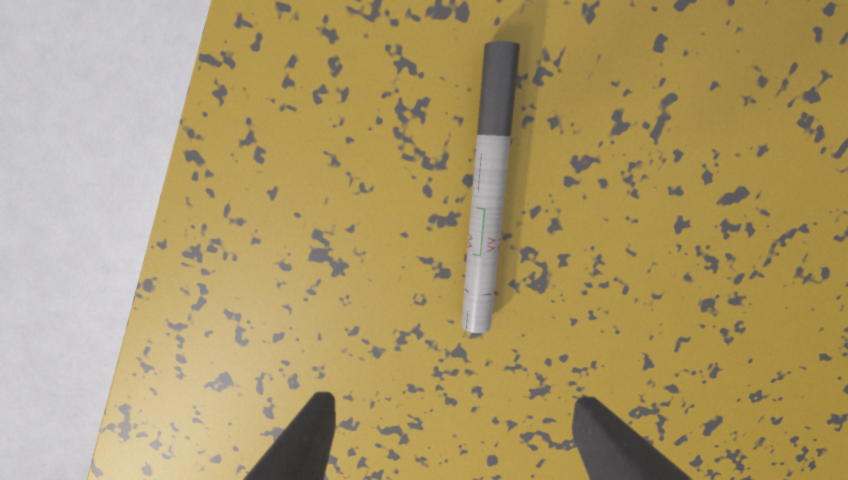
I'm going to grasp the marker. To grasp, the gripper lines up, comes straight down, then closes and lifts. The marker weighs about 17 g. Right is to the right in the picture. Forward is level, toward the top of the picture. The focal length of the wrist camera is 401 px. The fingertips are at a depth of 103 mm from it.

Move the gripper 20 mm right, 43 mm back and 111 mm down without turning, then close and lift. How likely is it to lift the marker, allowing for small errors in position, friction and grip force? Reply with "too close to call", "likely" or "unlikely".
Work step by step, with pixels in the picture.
Open fingertips: [418, 344] and [528, 347]
Their height above the table: 7 mm
Way in: clear.
Between the pads: nothing. They close 6 mm to the side of it.
Answer: unlikely

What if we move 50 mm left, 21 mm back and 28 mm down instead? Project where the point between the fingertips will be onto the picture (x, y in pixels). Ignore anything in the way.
[298, 411]

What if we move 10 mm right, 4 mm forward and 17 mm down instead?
[484, 365]

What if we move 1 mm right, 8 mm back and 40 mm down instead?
[449, 359]
